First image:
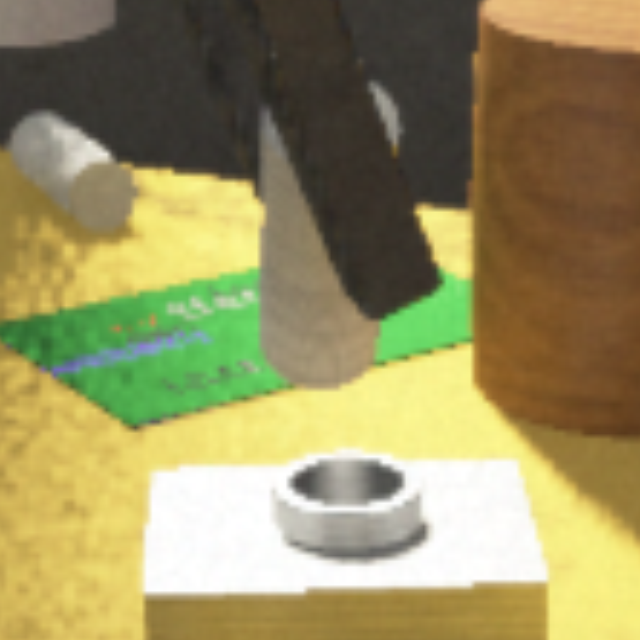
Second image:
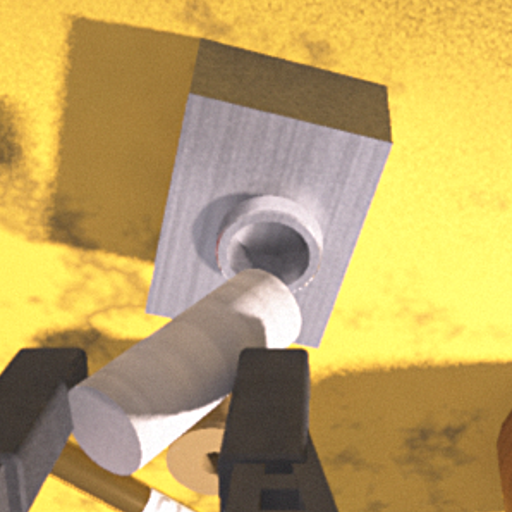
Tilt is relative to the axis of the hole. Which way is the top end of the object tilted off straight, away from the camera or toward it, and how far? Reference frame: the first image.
Toward the camera, 34 degrees
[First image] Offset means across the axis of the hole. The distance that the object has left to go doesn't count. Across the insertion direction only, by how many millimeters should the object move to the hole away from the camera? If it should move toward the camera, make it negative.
+0.8 mm
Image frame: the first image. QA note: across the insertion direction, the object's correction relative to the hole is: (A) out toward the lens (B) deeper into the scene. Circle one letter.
B
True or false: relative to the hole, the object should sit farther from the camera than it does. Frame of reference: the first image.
True
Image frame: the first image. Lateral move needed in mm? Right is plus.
3.0 mm
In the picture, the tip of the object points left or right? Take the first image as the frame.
left
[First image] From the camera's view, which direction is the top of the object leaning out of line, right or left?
Right
